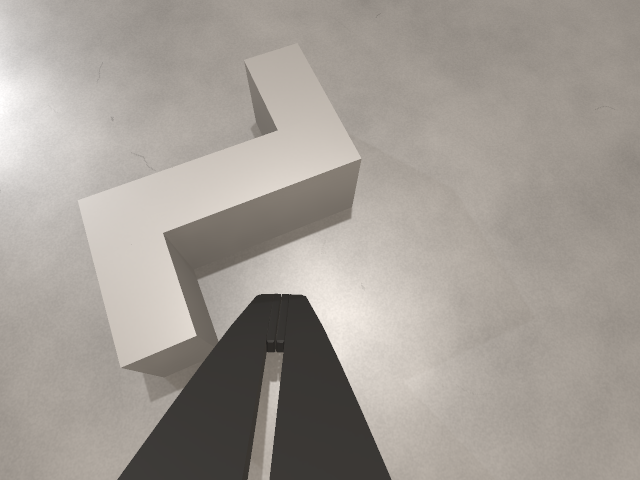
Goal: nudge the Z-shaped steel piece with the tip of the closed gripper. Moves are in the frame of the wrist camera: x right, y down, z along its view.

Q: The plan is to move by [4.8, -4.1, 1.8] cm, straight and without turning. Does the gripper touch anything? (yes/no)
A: no
